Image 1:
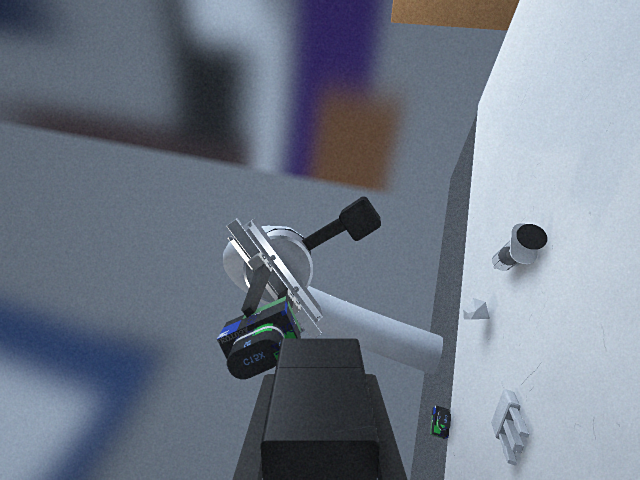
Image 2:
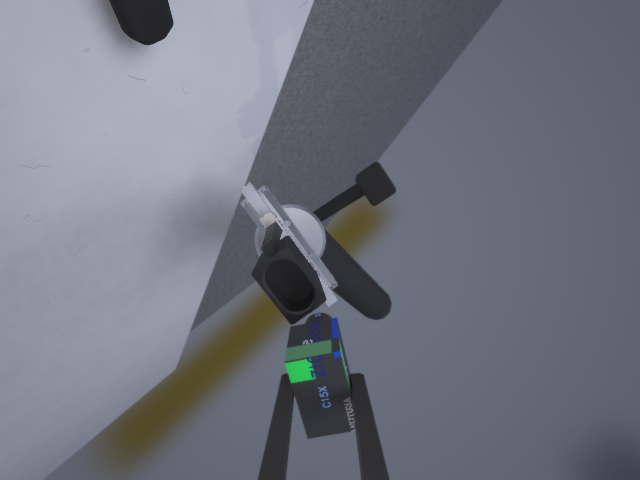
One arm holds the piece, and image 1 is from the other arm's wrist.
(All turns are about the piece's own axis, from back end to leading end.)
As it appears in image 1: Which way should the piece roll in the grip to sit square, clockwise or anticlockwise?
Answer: anticlockwise
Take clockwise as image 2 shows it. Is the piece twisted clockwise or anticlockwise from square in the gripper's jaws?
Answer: anticlockwise
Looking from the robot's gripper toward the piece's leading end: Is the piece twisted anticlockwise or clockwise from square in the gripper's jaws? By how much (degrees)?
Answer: anticlockwise, 12.0°
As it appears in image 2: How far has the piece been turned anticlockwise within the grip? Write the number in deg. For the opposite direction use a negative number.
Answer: 12.0
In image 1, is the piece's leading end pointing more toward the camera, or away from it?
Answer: toward
